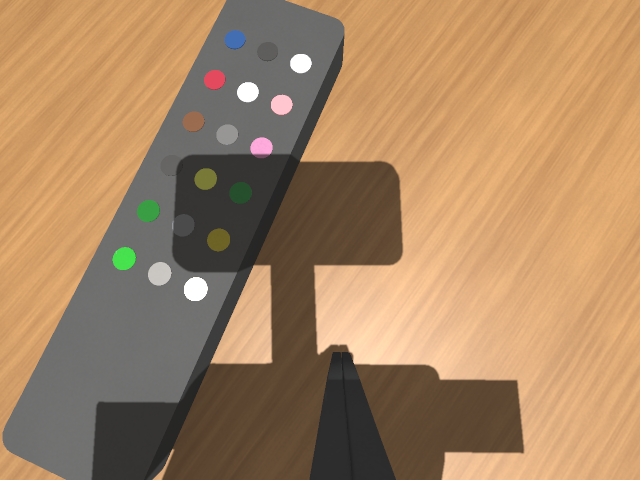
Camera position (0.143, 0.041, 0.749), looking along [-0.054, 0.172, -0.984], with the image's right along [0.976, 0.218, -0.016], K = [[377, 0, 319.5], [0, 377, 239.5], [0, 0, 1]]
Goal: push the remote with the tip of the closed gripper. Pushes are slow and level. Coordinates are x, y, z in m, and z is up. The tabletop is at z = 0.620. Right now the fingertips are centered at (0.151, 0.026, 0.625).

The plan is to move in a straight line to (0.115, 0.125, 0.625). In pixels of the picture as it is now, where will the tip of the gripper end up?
(303, 63)

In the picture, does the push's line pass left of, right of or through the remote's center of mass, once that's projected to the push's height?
Right of it

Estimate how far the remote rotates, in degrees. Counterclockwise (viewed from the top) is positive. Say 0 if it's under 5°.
9

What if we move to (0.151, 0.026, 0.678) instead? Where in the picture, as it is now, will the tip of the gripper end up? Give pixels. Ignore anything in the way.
(352, 401)
